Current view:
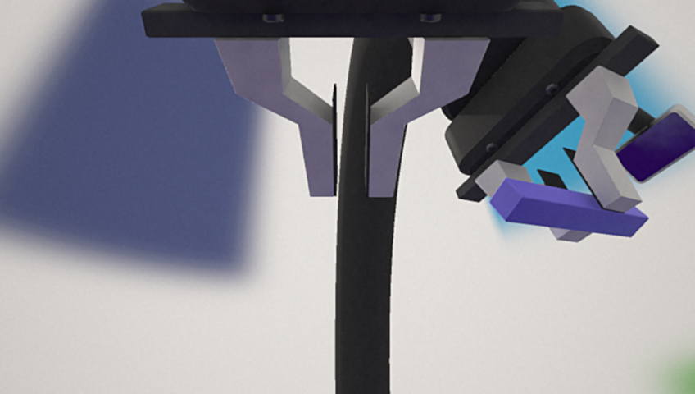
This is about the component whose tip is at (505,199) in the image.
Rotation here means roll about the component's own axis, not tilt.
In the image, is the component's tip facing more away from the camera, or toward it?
Toward
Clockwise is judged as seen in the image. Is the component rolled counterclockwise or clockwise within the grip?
Counterclockwise
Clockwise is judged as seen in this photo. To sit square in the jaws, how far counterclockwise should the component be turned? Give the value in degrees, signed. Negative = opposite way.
-15
